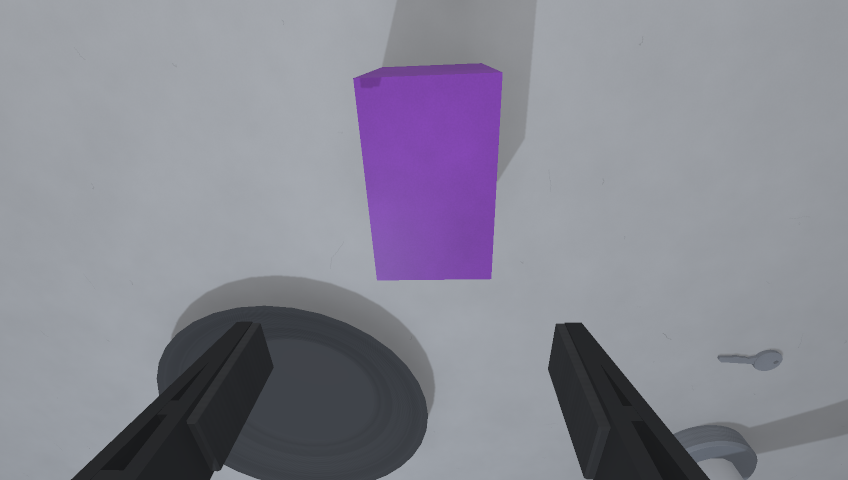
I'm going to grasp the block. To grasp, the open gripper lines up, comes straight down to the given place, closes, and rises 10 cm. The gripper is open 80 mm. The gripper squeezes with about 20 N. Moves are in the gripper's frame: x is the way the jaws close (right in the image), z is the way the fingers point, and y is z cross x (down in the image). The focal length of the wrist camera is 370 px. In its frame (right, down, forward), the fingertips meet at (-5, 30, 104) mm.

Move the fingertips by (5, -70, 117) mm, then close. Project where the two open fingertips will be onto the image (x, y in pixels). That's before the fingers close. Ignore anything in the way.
(345, 59) and (514, 54)

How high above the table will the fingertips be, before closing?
58 mm

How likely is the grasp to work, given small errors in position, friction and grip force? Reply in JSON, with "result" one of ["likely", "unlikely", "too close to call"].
{"result": "too close to call"}

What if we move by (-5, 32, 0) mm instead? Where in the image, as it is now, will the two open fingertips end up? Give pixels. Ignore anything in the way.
(276, 419) and (522, 422)

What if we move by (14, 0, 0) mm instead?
(317, 345) and (604, 346)

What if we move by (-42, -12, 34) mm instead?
(184, 252) and (406, 250)

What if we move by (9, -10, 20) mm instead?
(314, 277) and (568, 276)
